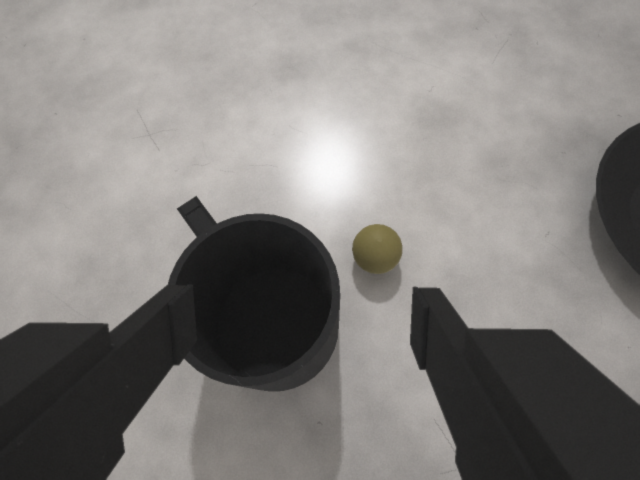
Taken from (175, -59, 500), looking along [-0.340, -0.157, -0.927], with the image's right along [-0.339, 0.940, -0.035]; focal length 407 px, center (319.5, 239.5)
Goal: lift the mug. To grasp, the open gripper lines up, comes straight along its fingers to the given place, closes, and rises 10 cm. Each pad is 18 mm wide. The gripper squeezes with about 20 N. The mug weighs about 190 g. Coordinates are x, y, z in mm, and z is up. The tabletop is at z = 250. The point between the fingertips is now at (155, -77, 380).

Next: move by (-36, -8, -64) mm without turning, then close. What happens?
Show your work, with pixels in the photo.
Open fingertips: (256, 263) and (390, 264)
Their height above the table: 65 mm
Way in: clear.
The fingers overlap it by 21 mm from their tips.
Width at the pads: 13 mm
Once gripped, the pads press on it about 10° from head-on.
Weight: about 190 g
Center of mass: (261, 305)
The pads can hold that.
Answer: It's held firmly, and lifts cleanly.

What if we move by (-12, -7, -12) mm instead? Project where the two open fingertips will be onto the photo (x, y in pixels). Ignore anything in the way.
(203, 281) and (393, 282)

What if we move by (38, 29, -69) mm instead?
(269, 457) and (425, 461)
